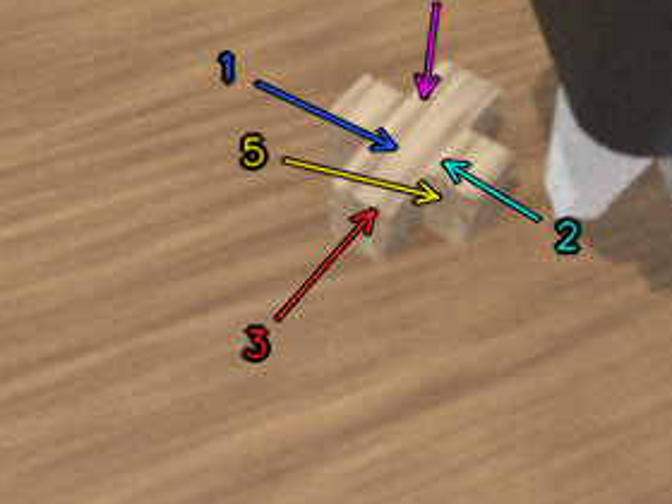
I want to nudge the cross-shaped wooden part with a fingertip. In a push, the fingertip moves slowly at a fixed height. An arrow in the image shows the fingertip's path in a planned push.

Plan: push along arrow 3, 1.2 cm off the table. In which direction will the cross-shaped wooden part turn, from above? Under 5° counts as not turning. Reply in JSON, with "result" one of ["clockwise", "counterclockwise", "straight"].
{"result": "straight"}
